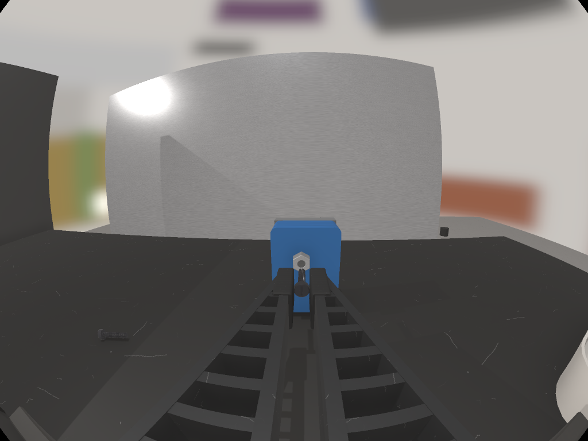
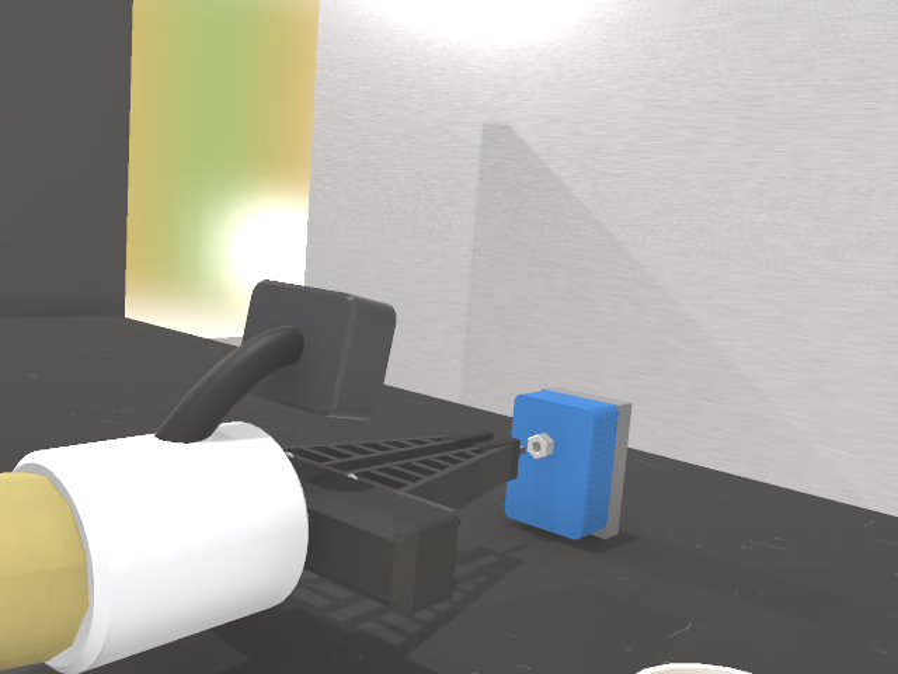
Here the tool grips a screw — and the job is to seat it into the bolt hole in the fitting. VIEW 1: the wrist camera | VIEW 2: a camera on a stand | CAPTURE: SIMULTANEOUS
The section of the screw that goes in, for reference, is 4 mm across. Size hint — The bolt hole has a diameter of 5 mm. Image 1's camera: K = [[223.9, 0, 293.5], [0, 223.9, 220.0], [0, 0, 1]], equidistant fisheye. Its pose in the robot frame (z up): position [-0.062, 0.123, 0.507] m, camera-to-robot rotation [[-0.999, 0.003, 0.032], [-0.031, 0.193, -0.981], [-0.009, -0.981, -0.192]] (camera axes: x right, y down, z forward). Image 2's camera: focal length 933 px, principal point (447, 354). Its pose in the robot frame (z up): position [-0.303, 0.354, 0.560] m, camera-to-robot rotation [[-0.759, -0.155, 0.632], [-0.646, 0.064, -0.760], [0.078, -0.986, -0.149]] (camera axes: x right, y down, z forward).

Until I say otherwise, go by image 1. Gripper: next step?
It's lined up and straight, so guide it straight in.
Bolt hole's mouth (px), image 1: (301, 264)
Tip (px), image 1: (301, 271)
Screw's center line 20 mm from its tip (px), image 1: (301, 287)
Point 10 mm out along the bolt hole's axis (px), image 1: (301, 270)
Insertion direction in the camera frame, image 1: [0.03, -0.19, 0.98]
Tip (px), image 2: (522, 450)
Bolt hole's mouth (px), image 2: (536, 447)
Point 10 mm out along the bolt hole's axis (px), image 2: (523, 450)
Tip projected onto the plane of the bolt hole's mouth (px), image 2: (536, 446)
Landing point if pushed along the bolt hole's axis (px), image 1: (301, 263)
